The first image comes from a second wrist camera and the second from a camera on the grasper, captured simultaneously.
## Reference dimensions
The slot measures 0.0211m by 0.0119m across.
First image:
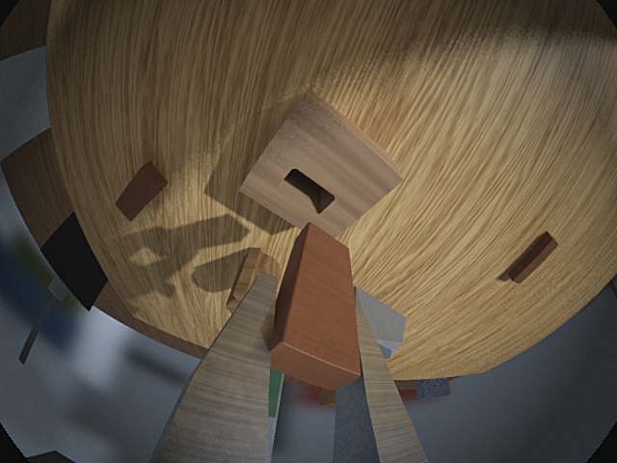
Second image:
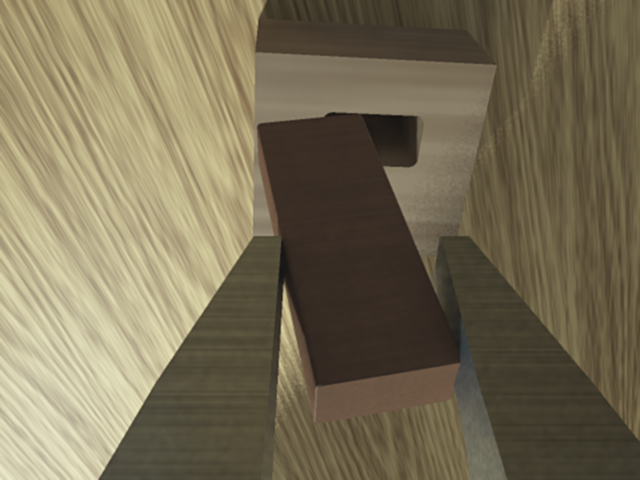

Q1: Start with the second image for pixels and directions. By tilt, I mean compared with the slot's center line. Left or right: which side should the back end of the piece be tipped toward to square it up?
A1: Left
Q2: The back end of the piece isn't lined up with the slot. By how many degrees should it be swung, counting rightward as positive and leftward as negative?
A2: -6°
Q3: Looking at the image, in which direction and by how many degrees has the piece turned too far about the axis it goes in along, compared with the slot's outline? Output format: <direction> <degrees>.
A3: counterclockwise 4
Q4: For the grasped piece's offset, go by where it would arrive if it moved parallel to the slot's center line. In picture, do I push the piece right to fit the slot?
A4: Yes
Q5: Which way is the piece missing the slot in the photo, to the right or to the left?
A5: It's missing it to the left.
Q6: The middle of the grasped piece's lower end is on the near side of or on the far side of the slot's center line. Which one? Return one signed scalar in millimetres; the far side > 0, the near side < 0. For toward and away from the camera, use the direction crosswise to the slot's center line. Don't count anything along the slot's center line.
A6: -9.9
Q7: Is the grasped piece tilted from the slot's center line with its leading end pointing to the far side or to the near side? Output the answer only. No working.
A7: Near side
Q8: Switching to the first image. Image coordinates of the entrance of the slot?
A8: x=306, y=192
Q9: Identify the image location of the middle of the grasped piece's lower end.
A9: x=322, y=244
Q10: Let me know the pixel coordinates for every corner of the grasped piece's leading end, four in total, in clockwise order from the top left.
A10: x=309, y=220, x=350, y=248, x=334, y=265, x=294, y=240
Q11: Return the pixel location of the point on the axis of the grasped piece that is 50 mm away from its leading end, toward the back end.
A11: x=310, y=360
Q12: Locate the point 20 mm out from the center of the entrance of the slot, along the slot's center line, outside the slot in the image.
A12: x=300, y=224
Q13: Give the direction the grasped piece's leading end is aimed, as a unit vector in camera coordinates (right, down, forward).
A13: [0.10, -0.40, 0.91]
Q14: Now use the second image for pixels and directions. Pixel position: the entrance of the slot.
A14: x=371, y=140
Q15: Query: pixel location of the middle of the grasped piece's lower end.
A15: x=309, y=139
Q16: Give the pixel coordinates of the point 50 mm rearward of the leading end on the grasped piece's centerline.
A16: x=382, y=376
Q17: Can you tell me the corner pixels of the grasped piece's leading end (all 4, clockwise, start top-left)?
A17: x=256, y=122, x=362, y=112, x=358, y=155, x=258, y=166
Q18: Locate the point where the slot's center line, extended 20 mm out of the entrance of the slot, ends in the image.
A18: x=384, y=187
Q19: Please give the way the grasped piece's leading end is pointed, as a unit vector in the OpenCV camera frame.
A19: [-0.20, -0.72, 0.66]
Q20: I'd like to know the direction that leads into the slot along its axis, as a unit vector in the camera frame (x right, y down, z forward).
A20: [-0.06, -0.56, 0.83]
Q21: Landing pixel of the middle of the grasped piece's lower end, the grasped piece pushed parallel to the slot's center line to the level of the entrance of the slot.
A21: x=306, y=108
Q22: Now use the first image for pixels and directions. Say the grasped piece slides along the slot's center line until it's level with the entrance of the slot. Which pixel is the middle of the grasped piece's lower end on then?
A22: x=323, y=220
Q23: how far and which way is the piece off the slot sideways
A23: 8.4 mm right
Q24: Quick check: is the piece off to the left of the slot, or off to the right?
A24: It's off to the right.
